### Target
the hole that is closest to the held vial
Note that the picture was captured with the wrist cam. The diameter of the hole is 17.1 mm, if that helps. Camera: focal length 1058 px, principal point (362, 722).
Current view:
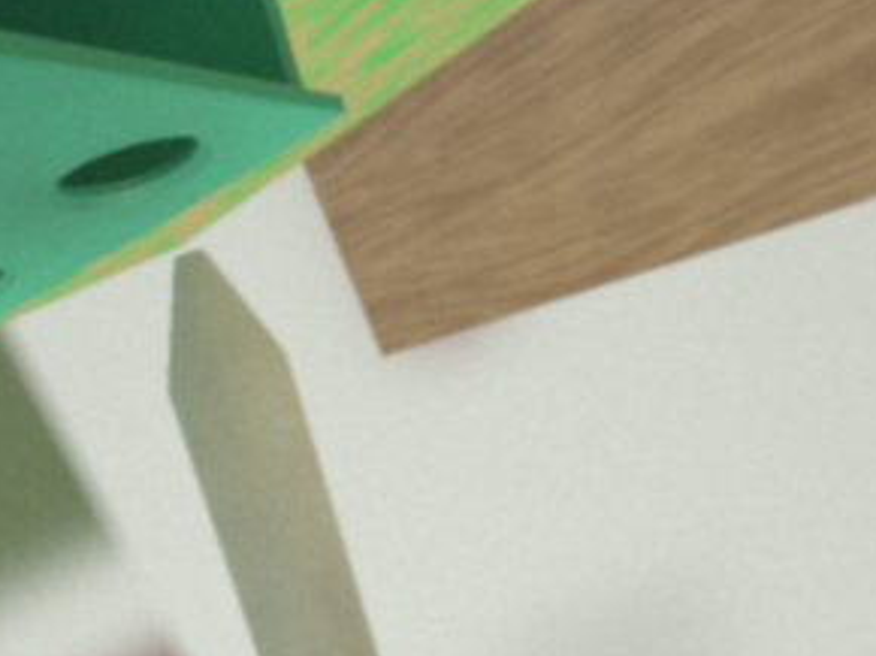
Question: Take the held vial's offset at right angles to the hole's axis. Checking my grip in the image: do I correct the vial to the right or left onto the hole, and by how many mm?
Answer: Left, 3.2 mm
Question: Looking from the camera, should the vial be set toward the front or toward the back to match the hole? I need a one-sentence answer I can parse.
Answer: It should be set toward the back.
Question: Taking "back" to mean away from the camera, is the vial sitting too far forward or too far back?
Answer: too far forward
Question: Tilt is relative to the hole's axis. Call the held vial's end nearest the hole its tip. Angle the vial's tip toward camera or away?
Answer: away
